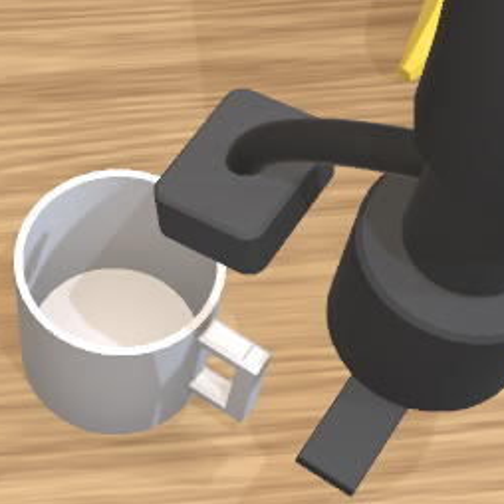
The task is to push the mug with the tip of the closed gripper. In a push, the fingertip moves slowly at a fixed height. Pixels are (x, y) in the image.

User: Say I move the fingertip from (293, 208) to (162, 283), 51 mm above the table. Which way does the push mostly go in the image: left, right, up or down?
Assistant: left

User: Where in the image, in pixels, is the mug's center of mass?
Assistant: (127, 320)

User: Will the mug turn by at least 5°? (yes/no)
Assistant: no
